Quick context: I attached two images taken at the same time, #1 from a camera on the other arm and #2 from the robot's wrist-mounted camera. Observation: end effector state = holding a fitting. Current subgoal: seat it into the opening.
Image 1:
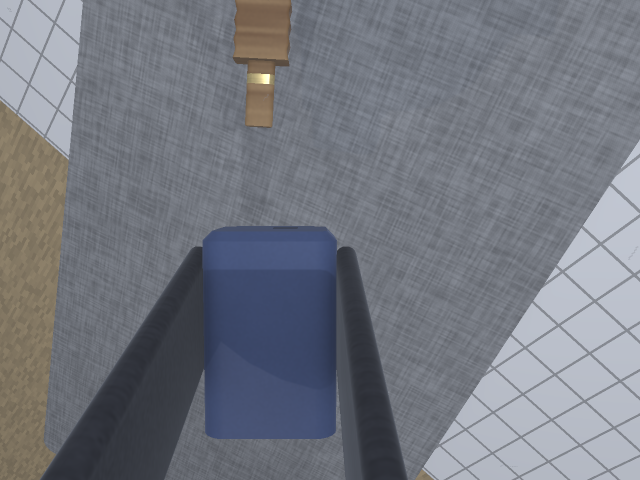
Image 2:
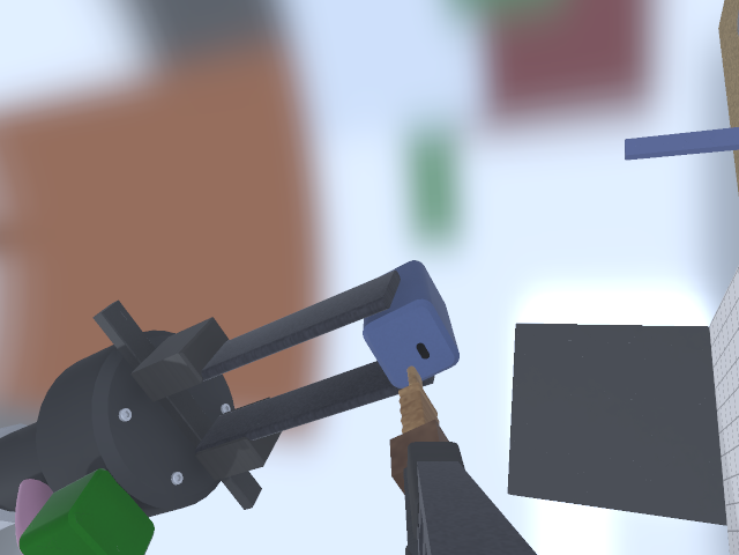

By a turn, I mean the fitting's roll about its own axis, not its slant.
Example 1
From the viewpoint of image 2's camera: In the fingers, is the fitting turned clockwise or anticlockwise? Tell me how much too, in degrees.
29° anticlockwise
